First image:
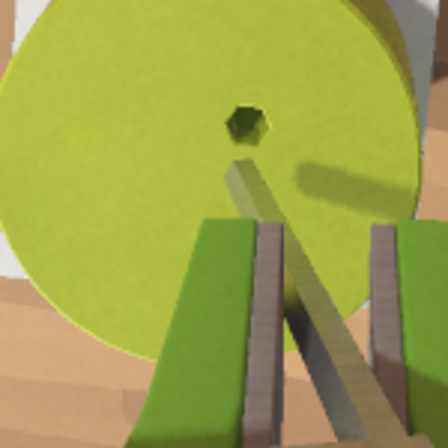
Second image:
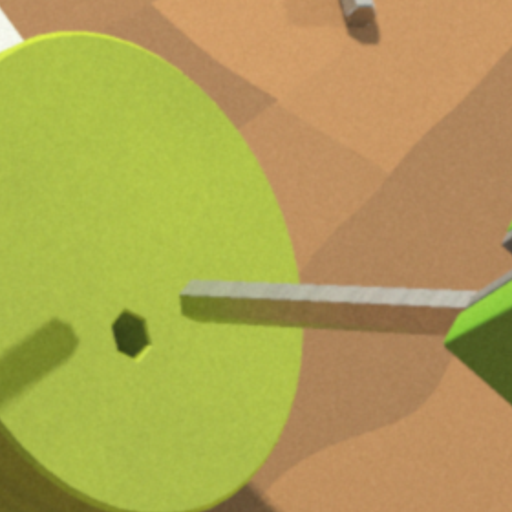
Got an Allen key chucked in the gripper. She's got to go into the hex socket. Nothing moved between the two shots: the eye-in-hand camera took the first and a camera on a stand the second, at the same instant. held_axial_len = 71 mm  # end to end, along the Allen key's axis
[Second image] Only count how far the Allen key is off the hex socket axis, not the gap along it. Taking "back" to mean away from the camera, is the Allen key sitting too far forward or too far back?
too far forward
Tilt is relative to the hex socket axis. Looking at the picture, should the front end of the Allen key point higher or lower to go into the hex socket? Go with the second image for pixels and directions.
lower
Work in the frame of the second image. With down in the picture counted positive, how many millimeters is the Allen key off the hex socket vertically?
-1.2 mm
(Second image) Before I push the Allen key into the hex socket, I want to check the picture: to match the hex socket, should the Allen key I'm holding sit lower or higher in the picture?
lower
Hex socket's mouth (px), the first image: (248, 126)
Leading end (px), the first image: (242, 176)
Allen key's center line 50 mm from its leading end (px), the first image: (328, 349)
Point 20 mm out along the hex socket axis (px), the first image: (234, 212)
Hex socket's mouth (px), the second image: (131, 335)
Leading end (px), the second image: (191, 300)
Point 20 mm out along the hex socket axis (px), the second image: (286, 282)
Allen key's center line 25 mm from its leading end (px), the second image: (407, 311)
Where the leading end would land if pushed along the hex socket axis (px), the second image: (122, 324)
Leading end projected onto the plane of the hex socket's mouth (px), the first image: (248, 138)
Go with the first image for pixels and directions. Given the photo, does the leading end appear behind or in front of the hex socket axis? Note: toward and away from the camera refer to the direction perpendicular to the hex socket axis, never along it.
Behind
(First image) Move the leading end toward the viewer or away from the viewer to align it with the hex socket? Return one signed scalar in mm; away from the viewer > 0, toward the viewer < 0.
-1.4
